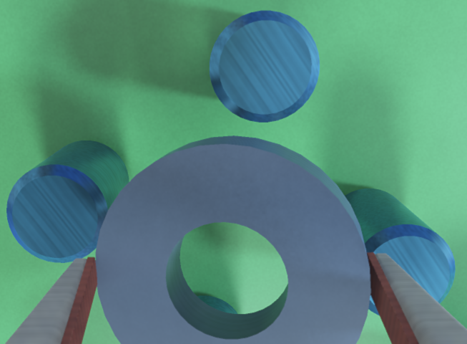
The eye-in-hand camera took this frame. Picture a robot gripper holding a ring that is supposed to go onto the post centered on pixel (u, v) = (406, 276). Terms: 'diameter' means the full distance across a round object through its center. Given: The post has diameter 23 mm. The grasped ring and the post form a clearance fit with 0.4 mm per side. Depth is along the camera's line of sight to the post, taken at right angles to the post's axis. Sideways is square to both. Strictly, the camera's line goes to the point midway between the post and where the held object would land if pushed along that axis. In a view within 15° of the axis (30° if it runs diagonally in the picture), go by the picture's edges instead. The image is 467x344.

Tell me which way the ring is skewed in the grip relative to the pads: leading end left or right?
Right
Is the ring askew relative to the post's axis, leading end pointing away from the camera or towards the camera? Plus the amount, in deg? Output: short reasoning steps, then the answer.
Leading end at (234, 261)
10 mm back along its center line: (226, 279)
If it were straight, that would be at (236, 280)
The difference has a component of 5.0 px towards the camera
At about 4.91 px/mm, that's 5.0 / 4.91 = 1.0 mm
Its back end leans asin(1.0 / 10) = 6° that way, so its leading end points away from the camera
Final answer: Away, 6°
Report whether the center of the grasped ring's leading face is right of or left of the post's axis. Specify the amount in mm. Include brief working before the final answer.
Leading end at (234, 261), post at (406, 276)
Gap along the axis ≈ 6.5 mm
Pushed straight on, it lands at (233, 250)
Its miss has a component of 144.6 px left
Scale that way ≈ 4.56 px/mm
Offset = 144.6 / 4.56 = 31.7 mm
Final answer: Left, 31.7 mm
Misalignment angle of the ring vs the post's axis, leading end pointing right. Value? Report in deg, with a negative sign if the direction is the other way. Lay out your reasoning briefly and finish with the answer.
Leading end at (234, 261)
10 mm back along its center line: (226, 279)
If it were straight, that would be at (236, 280)
The difference has a component of 8.2 px left
At about 5.13 px/mm, that's 8.2 / 5.13 = 1.6 mm
Its back end leans asin(1.6 / 10) = 9° that way, so its leading end points right
Final answer: 9
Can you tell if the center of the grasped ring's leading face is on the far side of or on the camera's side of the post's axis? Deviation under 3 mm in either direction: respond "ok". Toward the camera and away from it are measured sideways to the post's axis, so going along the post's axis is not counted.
Camera's side
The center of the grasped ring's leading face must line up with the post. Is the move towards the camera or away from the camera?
Away
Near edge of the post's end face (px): (390, 240)
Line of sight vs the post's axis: 29°
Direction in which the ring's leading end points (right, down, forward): [0.22, -0.20, 0.96]
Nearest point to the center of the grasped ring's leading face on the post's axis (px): (416, 289)
